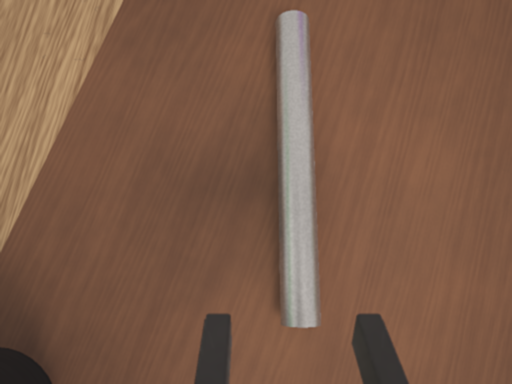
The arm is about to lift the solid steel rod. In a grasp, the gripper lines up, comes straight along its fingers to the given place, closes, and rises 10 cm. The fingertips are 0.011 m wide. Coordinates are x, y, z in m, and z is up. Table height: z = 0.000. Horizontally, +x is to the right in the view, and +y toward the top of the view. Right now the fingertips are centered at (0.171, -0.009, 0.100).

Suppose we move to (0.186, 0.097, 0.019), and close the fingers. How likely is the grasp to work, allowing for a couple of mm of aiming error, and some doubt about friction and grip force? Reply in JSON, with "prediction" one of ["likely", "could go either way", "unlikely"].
{"prediction": "could go either way"}
